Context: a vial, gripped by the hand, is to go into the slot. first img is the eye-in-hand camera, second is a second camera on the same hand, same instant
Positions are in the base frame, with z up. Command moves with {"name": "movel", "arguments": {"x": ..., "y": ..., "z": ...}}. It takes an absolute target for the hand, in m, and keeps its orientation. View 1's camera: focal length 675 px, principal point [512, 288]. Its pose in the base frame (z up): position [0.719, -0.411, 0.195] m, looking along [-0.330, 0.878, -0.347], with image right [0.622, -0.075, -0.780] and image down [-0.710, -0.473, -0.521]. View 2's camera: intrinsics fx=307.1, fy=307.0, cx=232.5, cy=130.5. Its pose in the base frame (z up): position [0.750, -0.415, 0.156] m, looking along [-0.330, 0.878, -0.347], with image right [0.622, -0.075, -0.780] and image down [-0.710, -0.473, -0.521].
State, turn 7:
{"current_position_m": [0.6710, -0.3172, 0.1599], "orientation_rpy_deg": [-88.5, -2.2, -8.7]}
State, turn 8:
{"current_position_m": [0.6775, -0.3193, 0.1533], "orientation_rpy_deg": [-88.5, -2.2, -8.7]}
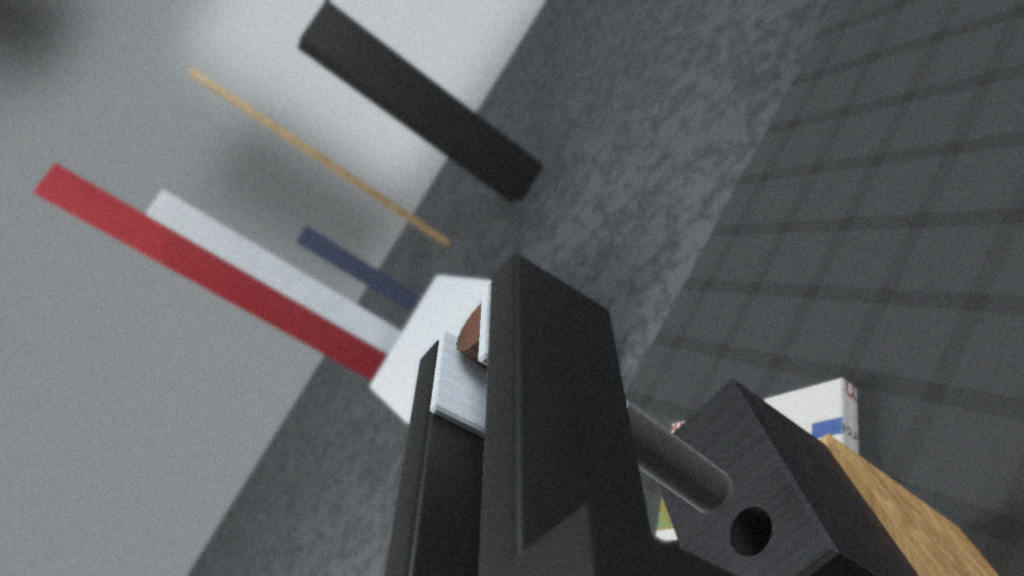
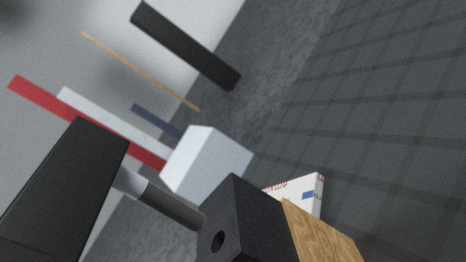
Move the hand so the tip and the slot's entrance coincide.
{"name": "movel", "arguments": {"x": 0.6761, "y": -0.3220, "z": 0.1438}}

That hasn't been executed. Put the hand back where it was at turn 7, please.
{"name": "movel", "arguments": {"x": 0.6710, "y": -0.3172, "z": 0.1599}}
